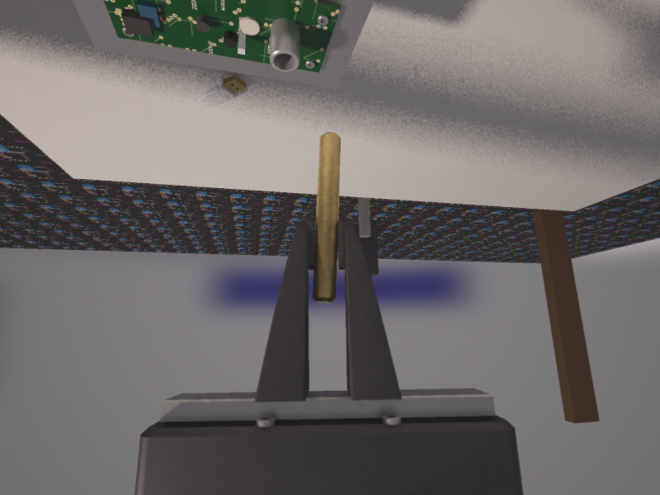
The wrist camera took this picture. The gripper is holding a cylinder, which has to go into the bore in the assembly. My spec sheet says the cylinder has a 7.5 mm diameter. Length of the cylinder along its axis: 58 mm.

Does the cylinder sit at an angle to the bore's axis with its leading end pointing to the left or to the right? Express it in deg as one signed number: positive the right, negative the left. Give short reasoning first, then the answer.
Leading end at (330, 136)
50 mm back along its center line: (325, 276)
If it were straight, that would be at (332, 276)
The difference has a component of 7.8 px to the left
At about 3.11 px/mm, that's 7.8 / 3.11 = 2.5 mm
Its back end leans asin(2.5 / 50) = 3° that way, so its leading end points to the right
Answer: 3
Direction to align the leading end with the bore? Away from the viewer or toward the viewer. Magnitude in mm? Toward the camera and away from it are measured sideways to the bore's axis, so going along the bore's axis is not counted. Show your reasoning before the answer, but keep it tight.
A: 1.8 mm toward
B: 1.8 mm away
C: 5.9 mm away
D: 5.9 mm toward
Leading end at (330, 136), bore at (284, 62)
Gap along the axis ≈ 35.1 mm
Pushed straight in, it lands at (328, 52)
Its miss has a component of 11.5 px toward the viewer
Scale that way ≈ 1.95 px/mm
Offset = 11.5 / 1.95 = 5.9 mm
Answer: C
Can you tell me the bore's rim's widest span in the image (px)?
23
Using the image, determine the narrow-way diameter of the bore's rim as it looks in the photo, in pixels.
16
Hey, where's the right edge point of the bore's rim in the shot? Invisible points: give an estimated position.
(296, 62)
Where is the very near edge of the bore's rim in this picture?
(284, 53)
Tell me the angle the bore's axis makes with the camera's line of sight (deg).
49
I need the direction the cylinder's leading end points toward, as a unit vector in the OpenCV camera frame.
[0.03, -0.97, 0.23]
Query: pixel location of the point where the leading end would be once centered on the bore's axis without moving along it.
(283, 143)
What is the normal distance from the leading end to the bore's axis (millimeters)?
17.8
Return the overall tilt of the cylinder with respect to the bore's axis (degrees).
3
